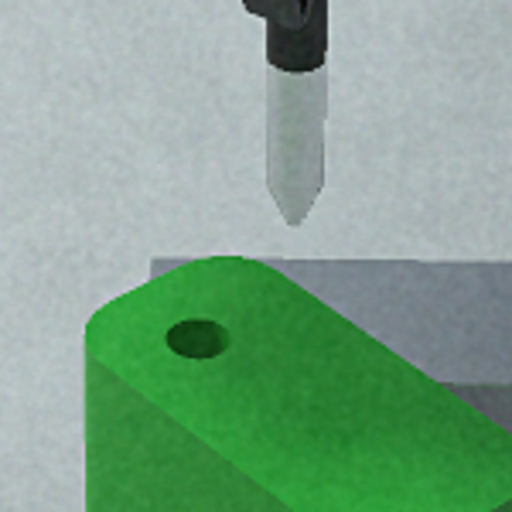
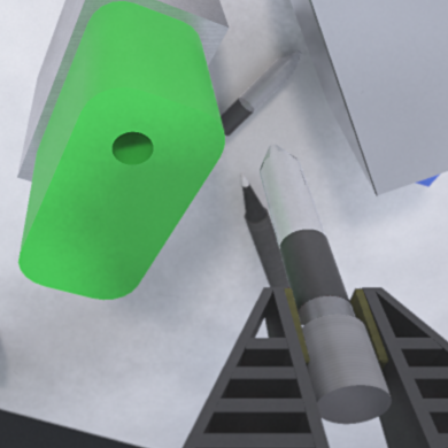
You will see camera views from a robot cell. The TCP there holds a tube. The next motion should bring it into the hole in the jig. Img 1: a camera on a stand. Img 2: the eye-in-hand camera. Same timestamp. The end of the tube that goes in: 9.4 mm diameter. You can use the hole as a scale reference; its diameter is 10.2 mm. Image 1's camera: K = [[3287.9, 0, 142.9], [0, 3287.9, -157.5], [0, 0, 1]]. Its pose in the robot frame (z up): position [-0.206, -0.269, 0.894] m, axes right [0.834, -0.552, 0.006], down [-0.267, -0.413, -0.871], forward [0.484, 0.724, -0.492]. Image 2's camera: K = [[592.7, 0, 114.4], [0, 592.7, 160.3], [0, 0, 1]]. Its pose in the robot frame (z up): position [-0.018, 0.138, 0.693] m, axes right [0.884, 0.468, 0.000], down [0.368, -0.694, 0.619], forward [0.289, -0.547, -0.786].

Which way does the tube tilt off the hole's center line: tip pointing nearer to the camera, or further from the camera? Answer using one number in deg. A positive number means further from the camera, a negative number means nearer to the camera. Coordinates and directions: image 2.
0.7

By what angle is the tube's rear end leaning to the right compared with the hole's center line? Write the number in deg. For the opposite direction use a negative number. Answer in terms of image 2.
-1.4

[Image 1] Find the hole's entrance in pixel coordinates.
(198, 338)

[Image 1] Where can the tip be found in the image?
(294, 222)

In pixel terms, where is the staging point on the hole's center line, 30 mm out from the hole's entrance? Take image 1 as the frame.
(201, 179)

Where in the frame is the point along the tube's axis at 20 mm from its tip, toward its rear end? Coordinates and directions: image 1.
(295, 122)

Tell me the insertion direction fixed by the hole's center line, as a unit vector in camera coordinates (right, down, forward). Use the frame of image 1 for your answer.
[-0.01, 0.87, 0.49]

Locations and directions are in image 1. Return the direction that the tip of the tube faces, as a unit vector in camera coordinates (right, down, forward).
[0.01, 0.86, 0.51]

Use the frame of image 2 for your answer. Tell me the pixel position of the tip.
(273, 147)

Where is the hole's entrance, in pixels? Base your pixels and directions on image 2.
(132, 148)

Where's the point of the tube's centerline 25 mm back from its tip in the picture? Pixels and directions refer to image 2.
(295, 218)

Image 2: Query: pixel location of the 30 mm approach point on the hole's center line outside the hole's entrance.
(136, 237)

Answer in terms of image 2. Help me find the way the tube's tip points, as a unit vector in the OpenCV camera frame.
[0.03, -0.61, 0.79]

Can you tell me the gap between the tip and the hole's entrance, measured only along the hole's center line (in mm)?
0.2

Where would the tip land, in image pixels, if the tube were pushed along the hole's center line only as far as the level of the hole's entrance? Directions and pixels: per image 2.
(273, 147)

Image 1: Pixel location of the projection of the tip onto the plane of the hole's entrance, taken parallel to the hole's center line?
(294, 223)

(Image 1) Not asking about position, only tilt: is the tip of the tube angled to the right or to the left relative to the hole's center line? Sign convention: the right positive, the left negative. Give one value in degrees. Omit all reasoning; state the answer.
1.0
